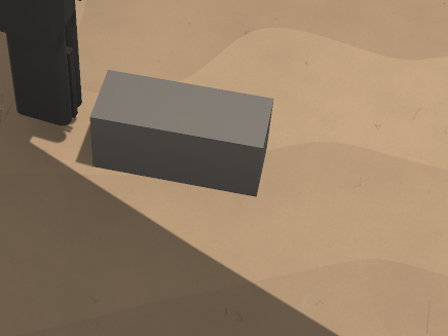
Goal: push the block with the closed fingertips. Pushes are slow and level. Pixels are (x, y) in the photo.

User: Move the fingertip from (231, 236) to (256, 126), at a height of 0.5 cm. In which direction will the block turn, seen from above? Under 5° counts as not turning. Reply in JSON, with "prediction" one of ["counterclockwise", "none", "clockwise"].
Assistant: {"prediction": "counterclockwise"}

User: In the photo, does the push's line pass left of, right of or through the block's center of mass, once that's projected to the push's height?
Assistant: Right of it

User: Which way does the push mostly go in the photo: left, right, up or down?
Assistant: up
